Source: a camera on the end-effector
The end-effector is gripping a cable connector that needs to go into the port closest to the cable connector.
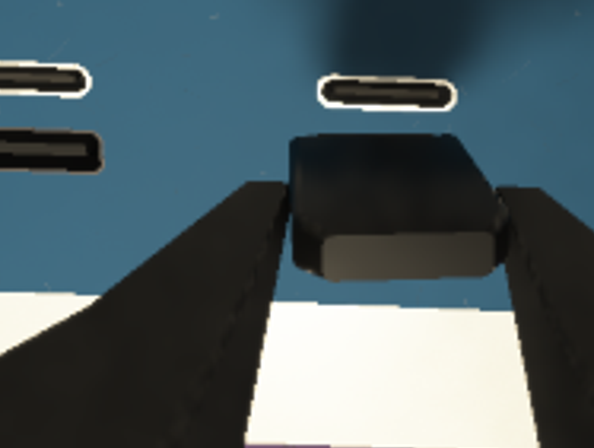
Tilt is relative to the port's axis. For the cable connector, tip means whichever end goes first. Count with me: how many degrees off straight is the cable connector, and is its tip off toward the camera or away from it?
5 degrees, away from the camera.

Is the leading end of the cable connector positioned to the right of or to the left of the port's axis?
left

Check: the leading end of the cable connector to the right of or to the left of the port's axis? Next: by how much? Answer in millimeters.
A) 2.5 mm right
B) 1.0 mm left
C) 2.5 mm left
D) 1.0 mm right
C

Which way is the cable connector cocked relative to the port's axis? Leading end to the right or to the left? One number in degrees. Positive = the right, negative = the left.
-7

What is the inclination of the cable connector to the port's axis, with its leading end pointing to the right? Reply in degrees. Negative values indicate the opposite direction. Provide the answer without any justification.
-7

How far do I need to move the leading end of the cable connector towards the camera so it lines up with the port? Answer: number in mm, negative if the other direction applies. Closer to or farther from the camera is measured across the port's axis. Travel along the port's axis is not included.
4.8

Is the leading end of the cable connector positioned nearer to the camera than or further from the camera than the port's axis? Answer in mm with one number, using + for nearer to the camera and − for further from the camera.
-4.8

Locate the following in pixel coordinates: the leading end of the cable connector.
(370, 145)

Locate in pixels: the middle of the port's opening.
(386, 93)

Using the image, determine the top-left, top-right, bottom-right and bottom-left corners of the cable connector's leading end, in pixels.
(301, 134), (438, 132), (438, 157), (301, 159)

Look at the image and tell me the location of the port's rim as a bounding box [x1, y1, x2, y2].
[321, 78, 452, 108]

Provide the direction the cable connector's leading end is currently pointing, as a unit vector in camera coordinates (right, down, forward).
[-0.11, -0.29, 0.95]

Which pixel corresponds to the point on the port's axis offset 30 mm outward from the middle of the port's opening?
(385, 152)

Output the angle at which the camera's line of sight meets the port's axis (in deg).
17

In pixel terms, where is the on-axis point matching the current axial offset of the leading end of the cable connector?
(386, 119)

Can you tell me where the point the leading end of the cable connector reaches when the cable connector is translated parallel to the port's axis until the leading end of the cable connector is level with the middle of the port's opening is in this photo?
(372, 118)

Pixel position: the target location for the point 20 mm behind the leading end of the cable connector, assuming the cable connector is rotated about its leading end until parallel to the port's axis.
(367, 192)
